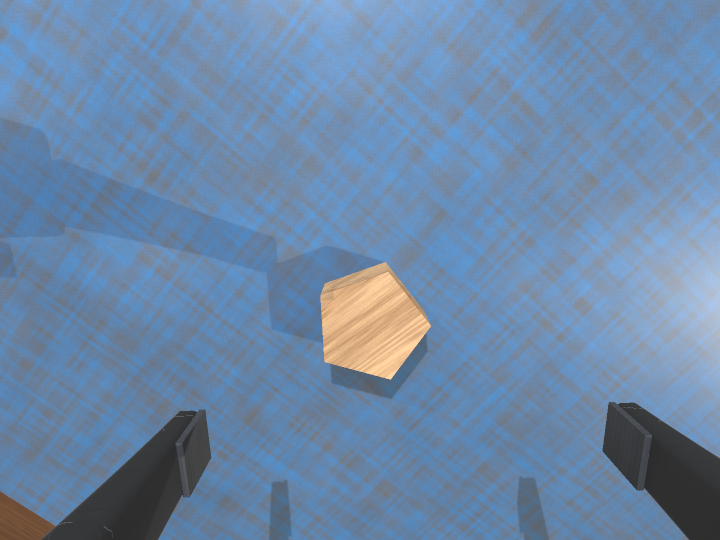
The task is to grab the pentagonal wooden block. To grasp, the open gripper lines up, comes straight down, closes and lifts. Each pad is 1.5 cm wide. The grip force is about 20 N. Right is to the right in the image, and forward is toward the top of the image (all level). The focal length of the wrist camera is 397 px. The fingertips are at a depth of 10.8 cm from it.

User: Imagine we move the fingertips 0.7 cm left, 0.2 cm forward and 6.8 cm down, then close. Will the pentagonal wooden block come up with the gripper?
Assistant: Yes

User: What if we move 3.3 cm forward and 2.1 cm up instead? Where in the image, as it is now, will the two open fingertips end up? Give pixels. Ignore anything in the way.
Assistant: (157, 355) and (688, 344)

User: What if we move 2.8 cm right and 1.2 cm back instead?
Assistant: (311, 471) and (699, 465)

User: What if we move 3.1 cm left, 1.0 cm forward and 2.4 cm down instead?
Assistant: (138, 360) and (468, 353)

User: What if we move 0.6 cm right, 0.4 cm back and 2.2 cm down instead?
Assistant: (254, 401) and (582, 395)
